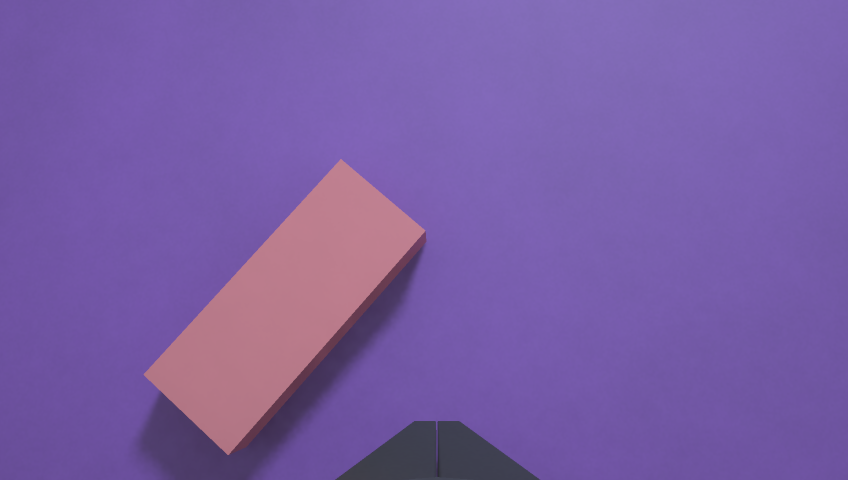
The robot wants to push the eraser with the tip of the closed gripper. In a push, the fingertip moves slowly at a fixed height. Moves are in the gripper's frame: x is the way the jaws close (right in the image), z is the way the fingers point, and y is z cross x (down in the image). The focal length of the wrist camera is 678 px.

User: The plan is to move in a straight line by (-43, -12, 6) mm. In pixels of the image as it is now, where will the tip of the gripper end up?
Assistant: (214, 360)

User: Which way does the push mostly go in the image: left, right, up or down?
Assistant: left

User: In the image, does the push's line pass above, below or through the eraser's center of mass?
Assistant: Below it

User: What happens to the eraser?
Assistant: It slides, and turns clockwise by about 35° (seen from above).

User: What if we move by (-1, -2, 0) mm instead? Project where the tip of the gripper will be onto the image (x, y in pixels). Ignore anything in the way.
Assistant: (432, 422)
